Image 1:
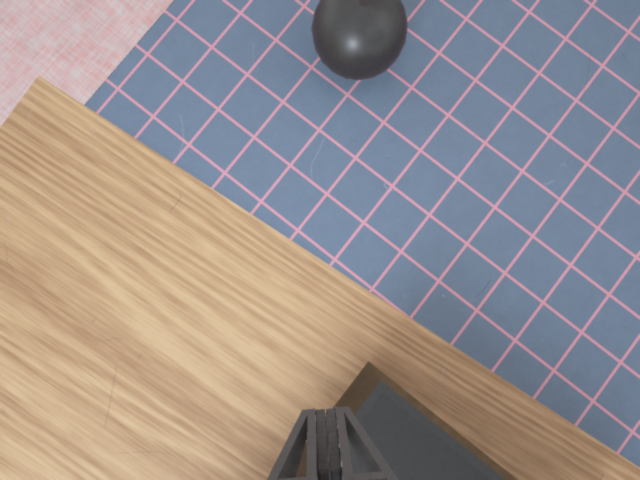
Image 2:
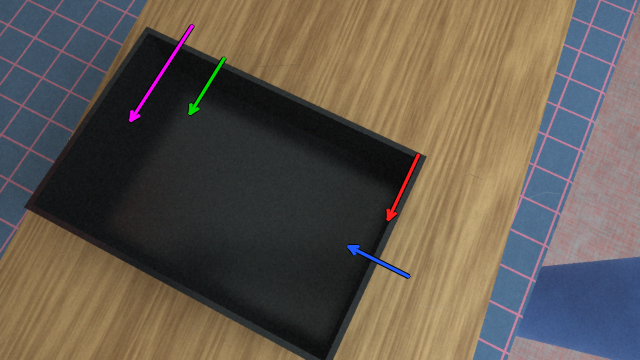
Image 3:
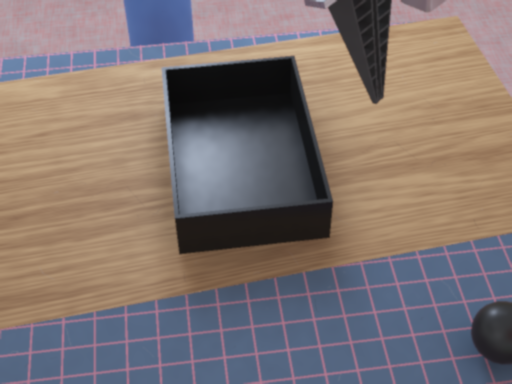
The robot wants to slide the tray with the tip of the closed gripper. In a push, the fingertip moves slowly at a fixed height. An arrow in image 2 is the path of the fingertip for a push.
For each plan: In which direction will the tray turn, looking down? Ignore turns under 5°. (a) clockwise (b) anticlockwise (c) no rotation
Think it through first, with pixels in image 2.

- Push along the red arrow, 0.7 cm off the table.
Center of mass: (238, 193)
Path: (418, 154) to (388, 219)
Looking along the push, its line passes 10.7 cm left of the center of mass.
Pushing on the left turns it clockwise.
Answer: a
